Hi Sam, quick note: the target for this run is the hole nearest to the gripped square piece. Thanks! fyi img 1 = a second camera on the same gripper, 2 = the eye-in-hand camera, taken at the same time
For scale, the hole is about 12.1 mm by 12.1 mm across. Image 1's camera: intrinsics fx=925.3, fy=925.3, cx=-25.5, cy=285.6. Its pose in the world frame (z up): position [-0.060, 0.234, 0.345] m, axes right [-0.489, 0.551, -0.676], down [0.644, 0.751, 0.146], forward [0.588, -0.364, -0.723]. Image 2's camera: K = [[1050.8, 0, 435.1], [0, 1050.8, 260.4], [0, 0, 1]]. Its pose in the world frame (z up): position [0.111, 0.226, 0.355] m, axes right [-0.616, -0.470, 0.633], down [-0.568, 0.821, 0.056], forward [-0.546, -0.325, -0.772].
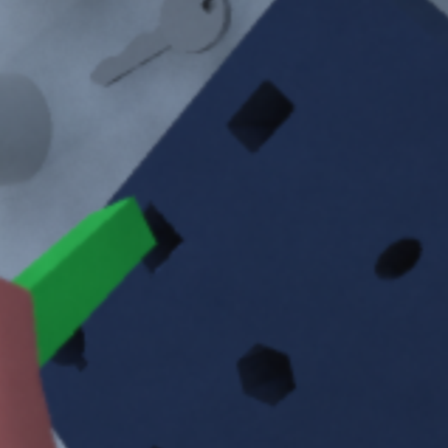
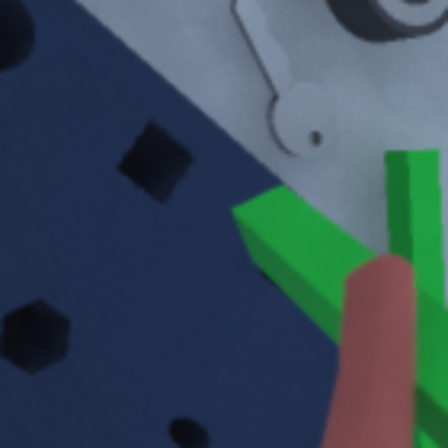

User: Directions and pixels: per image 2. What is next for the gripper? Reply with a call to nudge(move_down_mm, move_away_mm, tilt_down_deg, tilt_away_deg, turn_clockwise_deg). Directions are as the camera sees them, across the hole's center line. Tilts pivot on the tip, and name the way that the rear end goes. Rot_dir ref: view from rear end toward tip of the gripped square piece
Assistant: nudge(-11.0, -7.8, -14, 11, -25)
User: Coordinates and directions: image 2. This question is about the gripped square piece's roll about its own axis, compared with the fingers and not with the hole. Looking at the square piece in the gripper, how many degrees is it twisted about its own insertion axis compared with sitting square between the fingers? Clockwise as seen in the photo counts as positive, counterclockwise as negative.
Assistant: 25°
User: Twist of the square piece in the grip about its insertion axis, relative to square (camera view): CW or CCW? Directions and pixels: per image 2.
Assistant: CW
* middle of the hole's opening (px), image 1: (150, 239)
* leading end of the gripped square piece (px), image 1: (122, 228)
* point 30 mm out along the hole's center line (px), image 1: (75, 254)
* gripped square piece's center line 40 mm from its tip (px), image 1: (41, 305)
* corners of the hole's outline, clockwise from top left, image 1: (150, 203), (182, 240), (151, 274), (120, 237)
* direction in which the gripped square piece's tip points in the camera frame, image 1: [0.47, -0.38, 0.80]
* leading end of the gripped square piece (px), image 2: (267, 222)
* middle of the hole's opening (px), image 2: (157, 163)
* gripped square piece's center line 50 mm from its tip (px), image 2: (377, 318)
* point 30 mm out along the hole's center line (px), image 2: (229, 160)
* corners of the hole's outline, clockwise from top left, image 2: (151, 120), (196, 158), (163, 205), (116, 168)
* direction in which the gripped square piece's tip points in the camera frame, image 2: [-0.45, -0.31, 0.84]
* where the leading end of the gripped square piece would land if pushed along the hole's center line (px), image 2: (193, 218)
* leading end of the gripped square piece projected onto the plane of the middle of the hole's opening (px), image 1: (195, 215)
